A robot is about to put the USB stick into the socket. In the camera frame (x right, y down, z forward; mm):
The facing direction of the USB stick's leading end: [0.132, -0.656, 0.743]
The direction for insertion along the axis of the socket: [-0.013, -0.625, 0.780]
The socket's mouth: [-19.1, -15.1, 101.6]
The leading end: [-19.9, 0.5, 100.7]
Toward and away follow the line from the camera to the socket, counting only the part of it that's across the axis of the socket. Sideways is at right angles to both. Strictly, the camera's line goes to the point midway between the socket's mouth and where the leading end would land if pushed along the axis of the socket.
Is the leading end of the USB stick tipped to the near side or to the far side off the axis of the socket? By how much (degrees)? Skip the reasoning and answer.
Near side, 5°
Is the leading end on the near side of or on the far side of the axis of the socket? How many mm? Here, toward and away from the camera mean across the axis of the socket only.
Far side, 11.3 mm
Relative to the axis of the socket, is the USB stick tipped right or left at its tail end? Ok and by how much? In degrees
Left, 7°
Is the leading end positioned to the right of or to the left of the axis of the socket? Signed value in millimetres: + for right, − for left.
+2.7
